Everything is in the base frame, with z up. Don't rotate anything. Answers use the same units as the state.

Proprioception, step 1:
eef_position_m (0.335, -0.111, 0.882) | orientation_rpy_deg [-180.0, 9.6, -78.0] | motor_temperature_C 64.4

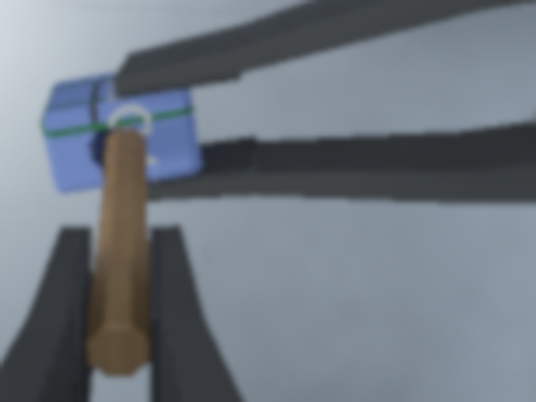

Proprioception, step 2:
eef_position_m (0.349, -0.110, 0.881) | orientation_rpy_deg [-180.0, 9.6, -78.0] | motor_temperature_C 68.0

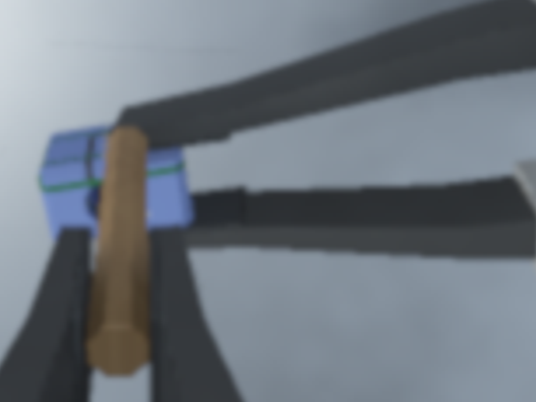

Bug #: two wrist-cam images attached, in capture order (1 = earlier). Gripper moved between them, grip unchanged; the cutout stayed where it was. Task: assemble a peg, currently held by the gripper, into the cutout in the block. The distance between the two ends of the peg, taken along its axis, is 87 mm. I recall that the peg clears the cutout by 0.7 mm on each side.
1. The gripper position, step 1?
(0.335, -0.111, 0.882)
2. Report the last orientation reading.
[-180.0, 9.6, -78.0]
